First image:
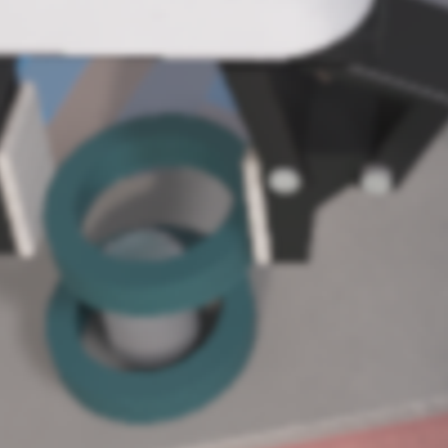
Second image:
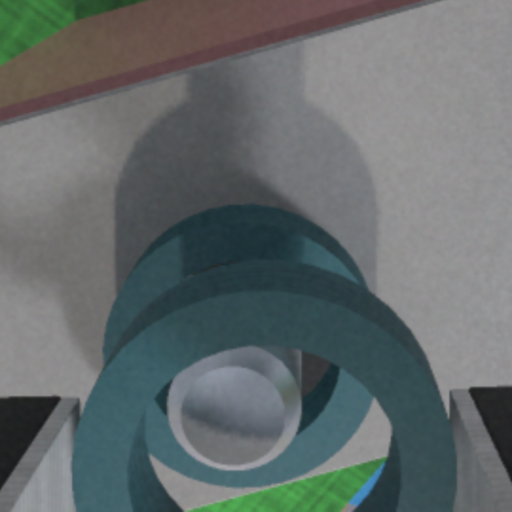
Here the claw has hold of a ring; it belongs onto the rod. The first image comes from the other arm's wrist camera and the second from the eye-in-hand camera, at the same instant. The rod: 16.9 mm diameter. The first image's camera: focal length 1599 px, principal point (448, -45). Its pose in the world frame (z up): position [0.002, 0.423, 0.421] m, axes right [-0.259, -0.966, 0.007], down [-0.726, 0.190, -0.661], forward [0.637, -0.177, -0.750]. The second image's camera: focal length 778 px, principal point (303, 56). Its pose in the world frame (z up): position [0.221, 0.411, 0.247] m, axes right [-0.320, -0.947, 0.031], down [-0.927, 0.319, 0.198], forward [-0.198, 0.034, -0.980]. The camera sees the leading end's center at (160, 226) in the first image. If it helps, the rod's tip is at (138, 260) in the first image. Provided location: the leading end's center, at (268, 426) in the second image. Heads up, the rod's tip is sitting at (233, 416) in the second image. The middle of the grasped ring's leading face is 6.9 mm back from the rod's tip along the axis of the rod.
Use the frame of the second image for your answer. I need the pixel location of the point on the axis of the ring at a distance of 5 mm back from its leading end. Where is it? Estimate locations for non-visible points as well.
(266, 453)

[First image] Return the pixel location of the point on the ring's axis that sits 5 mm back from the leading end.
(157, 209)

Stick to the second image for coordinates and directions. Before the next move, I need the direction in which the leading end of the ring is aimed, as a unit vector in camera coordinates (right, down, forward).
[0.00, -0.10, 0.99]

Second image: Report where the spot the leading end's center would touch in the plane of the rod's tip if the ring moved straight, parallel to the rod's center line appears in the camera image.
(270, 394)

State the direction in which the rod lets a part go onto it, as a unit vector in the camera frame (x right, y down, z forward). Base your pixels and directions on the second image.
[0.00, -0.10, 0.99]

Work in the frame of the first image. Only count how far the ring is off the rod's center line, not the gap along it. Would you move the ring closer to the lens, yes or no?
Yes

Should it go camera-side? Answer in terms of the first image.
Yes.

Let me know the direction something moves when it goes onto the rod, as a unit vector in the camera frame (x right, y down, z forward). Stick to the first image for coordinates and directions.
[0.01, 0.73, 0.68]

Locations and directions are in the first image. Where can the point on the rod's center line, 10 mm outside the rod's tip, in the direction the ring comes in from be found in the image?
(129, 227)

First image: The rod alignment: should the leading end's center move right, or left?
left

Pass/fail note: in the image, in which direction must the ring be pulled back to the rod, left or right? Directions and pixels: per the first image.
Left

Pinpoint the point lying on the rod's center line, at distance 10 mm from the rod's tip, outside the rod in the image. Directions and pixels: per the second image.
(225, 467)

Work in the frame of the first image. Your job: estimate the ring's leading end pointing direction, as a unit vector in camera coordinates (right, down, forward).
[0.01, 0.73, 0.68]

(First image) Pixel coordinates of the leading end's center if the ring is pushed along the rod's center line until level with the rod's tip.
(165, 249)

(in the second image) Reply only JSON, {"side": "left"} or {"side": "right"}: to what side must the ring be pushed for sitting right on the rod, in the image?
{"side": "left"}

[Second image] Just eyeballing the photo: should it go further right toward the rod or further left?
It should go further left.
